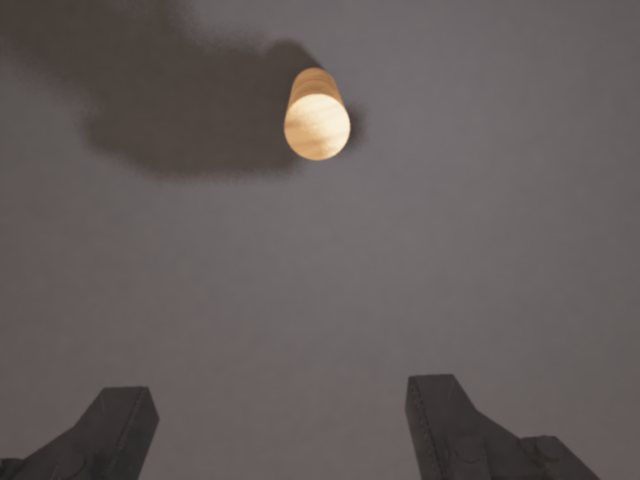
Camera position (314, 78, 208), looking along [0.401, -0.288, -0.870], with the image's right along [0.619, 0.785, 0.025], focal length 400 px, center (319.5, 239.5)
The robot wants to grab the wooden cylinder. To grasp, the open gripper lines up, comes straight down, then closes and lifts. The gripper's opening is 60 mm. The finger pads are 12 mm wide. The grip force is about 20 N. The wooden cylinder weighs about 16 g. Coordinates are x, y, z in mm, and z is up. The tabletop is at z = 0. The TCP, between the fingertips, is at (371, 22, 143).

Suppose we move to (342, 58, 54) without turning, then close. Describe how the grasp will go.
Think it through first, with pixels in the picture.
Open fingertips: (236, 120) and (395, 114)
Their height above the table: 54 mm
Way in: clear.
The fingers overlap it by 17 mm from their tips.
Width at the pads: 21 mm
Once gripped, the pads press on it head-on.
Weight: about 16 g
Center of mass: (315, 106), 0 mm horizontally from the middle of where it's gripped
The pads can hold that.
Answer: It's held firmly, and lifts cleanly.

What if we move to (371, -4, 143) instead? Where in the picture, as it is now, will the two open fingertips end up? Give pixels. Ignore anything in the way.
(85, 446) and (319, 437)

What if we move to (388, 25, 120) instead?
(229, 363) and (427, 356)

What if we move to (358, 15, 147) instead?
(78, 400) and (350, 389)

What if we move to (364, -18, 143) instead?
(31, 454) and (260, 445)

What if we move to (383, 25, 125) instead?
(213, 367) and (421, 359)

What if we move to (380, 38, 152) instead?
(219, 425) and (495, 414)

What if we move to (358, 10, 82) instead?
(159, 258) and (323, 252)
